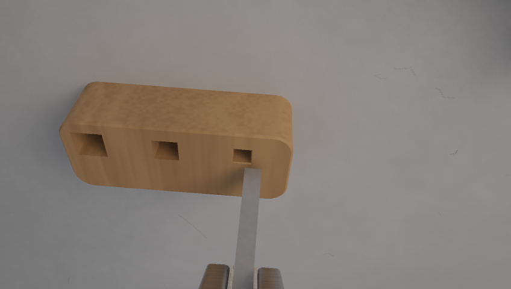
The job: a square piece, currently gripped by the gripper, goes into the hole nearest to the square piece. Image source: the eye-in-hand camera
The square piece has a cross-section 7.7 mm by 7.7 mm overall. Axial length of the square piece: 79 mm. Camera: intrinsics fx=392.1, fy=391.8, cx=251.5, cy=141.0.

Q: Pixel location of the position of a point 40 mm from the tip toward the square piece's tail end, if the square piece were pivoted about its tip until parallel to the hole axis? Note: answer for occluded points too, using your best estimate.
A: x=247, y=248
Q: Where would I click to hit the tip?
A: x=252, y=172
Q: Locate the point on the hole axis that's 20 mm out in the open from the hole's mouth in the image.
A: x=238, y=190
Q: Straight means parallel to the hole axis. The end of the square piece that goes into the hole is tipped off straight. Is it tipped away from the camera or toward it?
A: toward
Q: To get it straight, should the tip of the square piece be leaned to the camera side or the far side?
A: Lean it 12° to the far side.
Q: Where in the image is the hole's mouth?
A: x=241, y=156
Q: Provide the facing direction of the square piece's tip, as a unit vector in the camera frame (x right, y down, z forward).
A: [0.08, -0.82, 0.57]
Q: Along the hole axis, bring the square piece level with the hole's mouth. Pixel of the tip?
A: x=253, y=169
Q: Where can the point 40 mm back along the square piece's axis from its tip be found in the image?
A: x=245, y=256
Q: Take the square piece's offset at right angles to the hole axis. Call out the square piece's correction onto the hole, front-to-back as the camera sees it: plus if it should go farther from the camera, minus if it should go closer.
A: -8 mm
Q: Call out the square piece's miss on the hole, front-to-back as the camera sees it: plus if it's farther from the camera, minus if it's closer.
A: +8 mm
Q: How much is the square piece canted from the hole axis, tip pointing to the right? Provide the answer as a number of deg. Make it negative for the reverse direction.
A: 1
